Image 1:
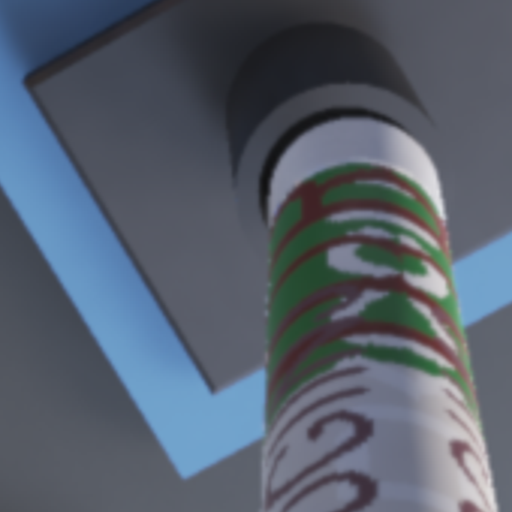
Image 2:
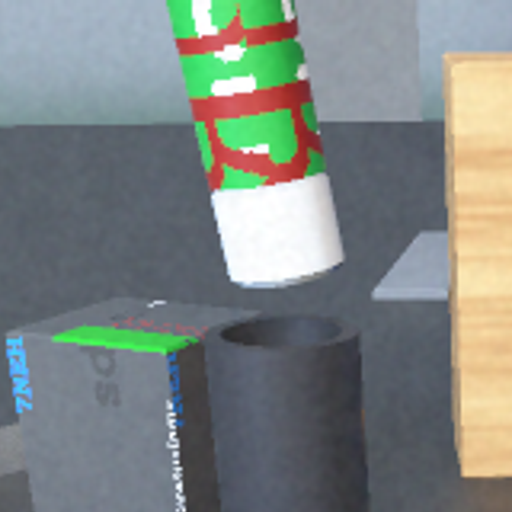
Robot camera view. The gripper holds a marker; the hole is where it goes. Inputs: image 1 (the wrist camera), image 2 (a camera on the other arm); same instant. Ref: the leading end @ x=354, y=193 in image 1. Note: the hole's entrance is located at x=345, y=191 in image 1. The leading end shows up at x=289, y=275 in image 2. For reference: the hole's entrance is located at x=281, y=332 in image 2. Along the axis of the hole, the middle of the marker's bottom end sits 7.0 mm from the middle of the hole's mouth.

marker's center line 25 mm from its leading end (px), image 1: x=362, y=311
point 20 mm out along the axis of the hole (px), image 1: x=364, y=250
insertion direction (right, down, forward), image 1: [0.00, -0.26, 0.97]
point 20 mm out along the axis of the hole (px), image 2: x=268, y=168
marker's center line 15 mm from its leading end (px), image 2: x=262, y=151
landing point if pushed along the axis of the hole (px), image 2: x=293, y=331
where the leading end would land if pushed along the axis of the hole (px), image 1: x=347, y=175

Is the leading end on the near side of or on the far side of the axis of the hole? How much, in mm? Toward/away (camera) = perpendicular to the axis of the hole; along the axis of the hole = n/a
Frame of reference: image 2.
far side, 0.3 mm

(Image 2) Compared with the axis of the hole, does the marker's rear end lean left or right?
left

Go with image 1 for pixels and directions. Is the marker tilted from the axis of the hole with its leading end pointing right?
yes

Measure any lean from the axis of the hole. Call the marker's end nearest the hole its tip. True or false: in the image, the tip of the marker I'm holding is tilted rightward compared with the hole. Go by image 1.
True
